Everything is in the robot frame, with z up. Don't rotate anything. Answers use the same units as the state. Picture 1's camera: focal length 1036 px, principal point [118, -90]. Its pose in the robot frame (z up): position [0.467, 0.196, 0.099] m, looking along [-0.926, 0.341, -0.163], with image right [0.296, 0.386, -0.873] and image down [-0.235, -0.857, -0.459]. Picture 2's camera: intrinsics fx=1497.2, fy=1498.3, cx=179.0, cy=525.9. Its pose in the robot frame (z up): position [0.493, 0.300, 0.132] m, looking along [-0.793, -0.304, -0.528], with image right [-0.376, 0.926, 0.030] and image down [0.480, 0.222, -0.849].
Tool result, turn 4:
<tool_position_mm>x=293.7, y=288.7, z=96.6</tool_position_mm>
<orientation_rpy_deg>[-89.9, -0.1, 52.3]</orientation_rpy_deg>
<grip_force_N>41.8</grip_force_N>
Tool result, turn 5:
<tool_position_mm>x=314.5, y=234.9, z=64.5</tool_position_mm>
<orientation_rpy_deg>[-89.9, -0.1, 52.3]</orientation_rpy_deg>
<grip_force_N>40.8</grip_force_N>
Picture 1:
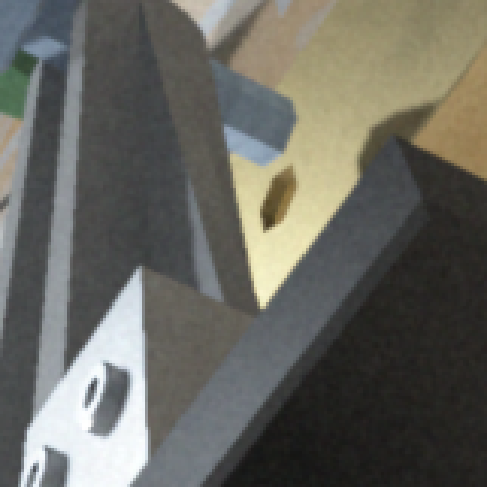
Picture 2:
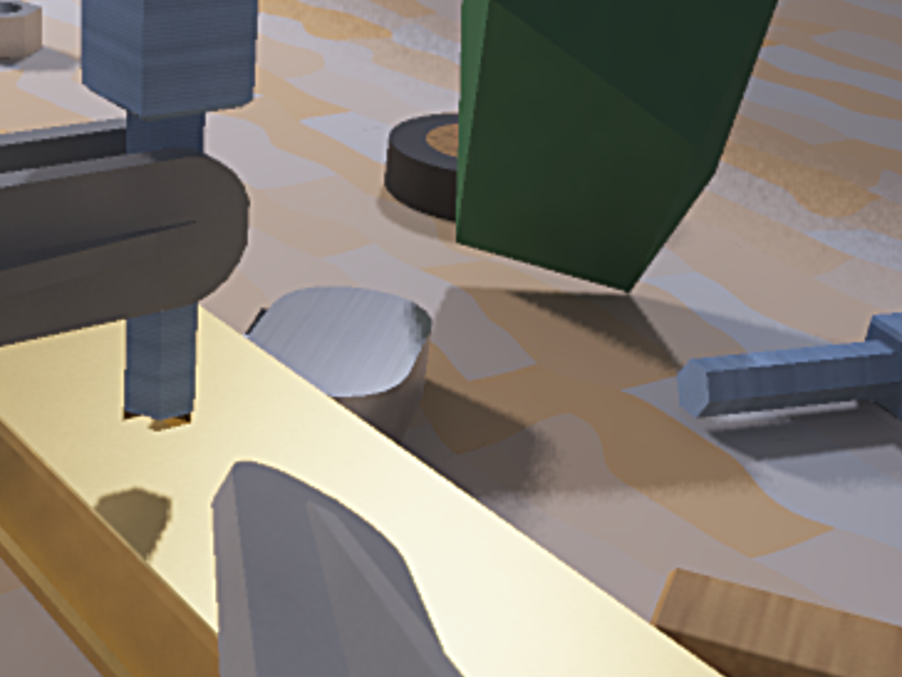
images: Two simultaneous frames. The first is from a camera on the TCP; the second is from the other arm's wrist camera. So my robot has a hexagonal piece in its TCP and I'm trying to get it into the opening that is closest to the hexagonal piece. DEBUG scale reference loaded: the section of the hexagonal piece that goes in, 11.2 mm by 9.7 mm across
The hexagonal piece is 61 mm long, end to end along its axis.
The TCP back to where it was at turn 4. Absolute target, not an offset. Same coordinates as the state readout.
x=293.7, y=288.7, z=96.6
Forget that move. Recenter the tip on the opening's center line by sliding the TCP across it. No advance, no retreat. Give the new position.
x=299.7, y=228.5, z=64.5
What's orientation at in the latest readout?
[-89.9, -0.1, 52.3]
